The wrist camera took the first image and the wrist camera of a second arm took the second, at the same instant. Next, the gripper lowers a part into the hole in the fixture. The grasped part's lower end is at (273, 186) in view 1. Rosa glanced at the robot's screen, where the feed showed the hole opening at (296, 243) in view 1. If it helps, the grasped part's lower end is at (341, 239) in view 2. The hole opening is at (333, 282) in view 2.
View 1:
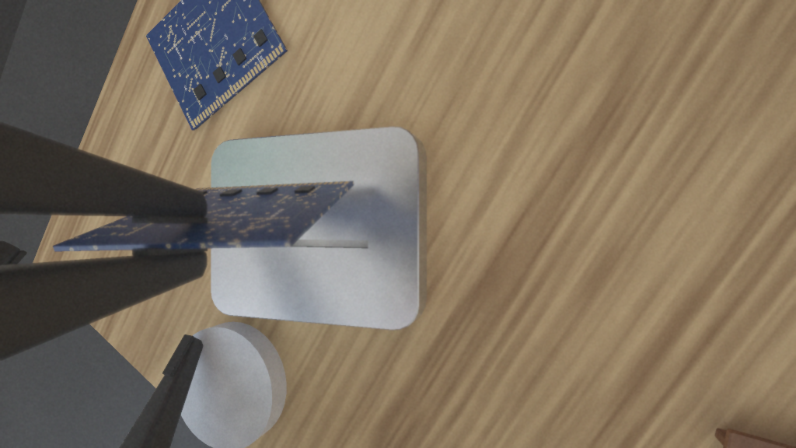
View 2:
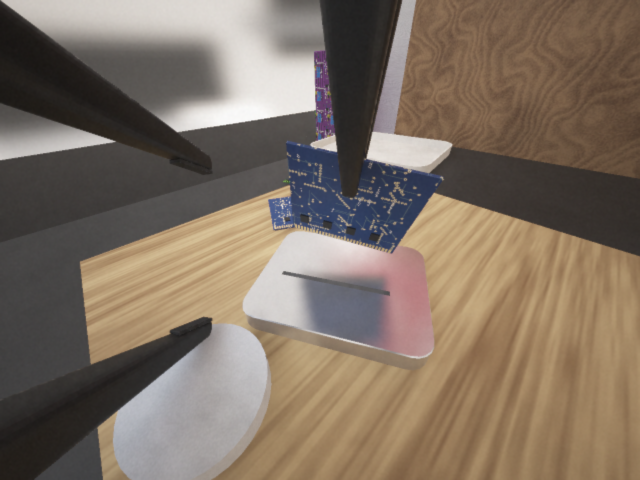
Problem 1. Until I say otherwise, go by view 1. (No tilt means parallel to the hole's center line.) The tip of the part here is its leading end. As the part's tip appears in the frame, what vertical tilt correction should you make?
Tip tilted down
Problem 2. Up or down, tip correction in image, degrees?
Down 19°
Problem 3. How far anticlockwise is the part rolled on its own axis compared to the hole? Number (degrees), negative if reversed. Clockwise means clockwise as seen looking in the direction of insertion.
0
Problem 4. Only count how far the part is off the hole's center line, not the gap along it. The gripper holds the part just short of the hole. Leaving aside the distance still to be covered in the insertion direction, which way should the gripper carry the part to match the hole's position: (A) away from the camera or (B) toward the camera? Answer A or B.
B
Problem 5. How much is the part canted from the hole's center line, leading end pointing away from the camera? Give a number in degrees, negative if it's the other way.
11
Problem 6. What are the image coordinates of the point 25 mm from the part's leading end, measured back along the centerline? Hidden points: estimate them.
(241, 204)
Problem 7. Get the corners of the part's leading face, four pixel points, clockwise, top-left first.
(200, 187), (350, 180), (351, 184), (201, 191)
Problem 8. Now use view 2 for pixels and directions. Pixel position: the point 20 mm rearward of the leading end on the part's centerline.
(346, 220)
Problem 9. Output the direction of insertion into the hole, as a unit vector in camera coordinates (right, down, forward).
[0.02, 0.80, 0.60]
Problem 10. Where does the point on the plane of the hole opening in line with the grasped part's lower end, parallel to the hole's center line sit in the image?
(340, 257)
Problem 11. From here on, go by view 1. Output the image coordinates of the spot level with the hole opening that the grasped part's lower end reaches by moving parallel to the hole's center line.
(296, 189)
